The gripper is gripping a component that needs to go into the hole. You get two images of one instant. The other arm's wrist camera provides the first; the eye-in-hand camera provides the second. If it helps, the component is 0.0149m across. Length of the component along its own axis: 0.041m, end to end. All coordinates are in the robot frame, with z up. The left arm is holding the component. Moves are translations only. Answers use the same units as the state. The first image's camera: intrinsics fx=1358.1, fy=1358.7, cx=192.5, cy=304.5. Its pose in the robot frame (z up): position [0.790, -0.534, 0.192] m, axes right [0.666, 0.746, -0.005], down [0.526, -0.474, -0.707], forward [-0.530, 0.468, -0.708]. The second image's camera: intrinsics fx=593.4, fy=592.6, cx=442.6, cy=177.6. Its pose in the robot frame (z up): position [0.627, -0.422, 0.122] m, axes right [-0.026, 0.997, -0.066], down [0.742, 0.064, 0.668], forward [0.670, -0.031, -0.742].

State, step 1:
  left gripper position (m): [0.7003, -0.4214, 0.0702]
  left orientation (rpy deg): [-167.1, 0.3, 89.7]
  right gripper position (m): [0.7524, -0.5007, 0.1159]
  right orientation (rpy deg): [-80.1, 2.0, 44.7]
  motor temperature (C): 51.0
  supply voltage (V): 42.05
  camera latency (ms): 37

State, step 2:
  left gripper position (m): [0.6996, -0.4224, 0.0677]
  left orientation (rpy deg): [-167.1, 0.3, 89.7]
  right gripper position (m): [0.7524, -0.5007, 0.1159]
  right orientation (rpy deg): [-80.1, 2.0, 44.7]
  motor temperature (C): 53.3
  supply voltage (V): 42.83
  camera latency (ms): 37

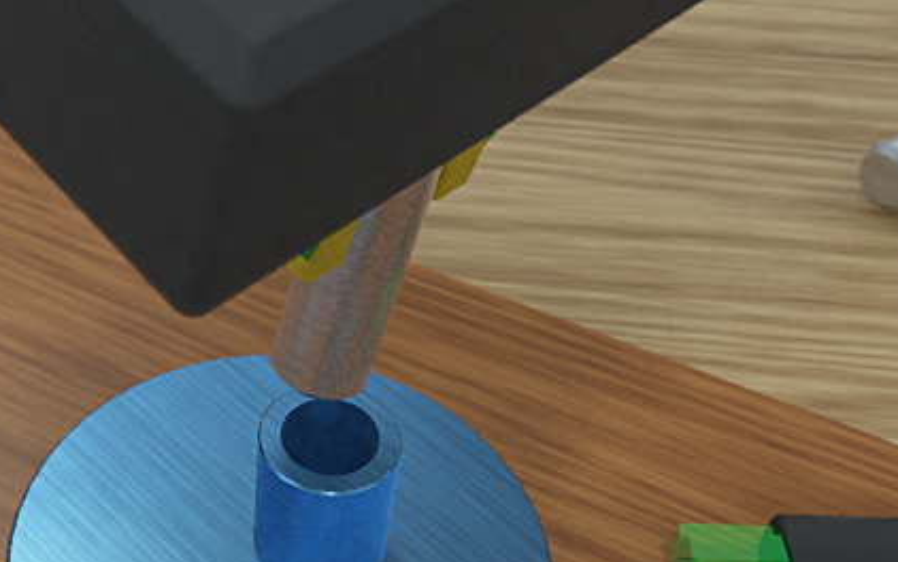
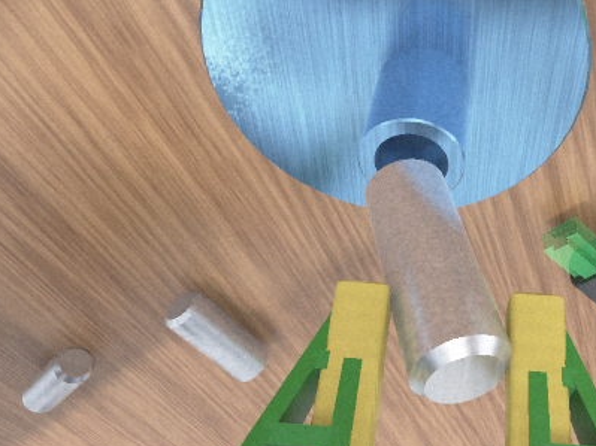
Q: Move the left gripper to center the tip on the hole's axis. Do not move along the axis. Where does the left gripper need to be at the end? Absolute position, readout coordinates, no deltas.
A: [0.7032, -0.4221, 0.0677]
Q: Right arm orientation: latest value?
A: [-80.1, 2.0, 44.7]
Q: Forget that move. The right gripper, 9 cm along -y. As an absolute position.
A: [0.7524, -0.5907, 0.1159]
